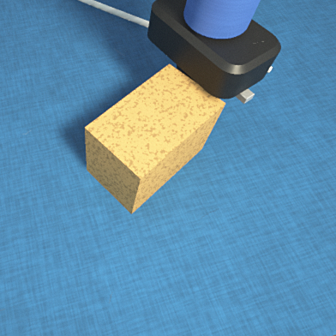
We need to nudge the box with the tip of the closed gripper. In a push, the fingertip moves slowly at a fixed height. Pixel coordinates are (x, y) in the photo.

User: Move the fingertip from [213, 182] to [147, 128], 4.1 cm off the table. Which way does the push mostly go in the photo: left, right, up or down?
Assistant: left

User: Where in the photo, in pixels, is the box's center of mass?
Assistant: [150, 139]

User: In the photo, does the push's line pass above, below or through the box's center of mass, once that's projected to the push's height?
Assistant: Through it

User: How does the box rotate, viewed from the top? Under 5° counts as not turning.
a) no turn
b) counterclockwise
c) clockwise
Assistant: a
